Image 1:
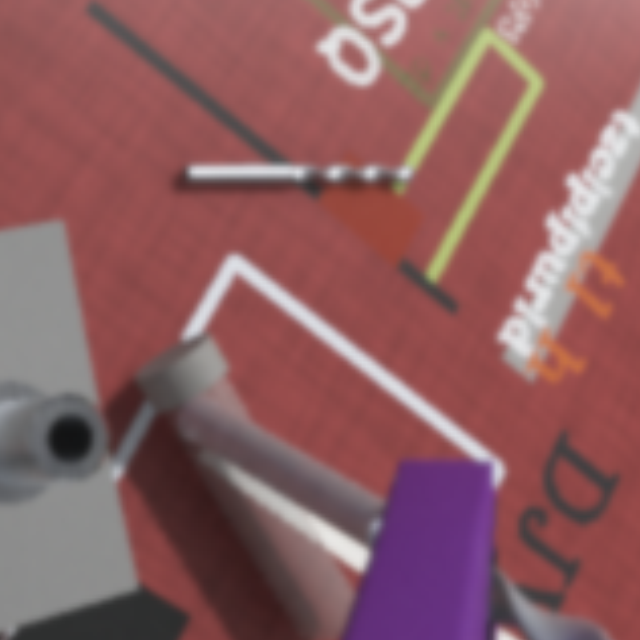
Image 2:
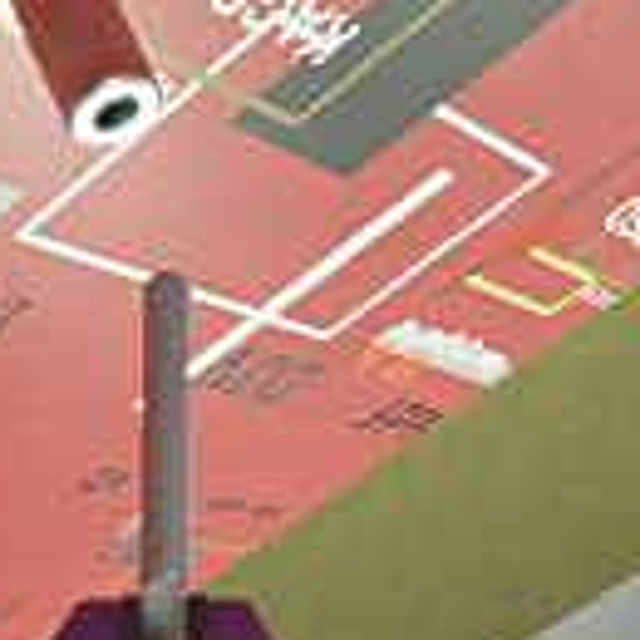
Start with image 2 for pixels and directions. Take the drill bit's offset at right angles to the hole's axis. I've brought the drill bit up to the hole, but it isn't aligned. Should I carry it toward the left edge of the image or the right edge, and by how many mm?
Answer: The right edge, 2 mm
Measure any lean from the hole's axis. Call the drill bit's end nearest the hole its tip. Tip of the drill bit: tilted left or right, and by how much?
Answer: Right by 23°
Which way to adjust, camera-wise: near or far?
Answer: Near.
